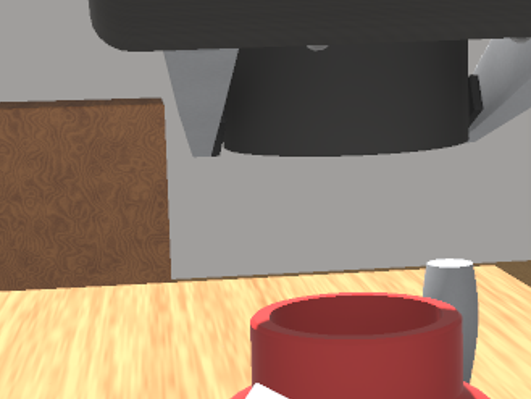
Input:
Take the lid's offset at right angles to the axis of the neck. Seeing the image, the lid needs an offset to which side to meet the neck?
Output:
The right
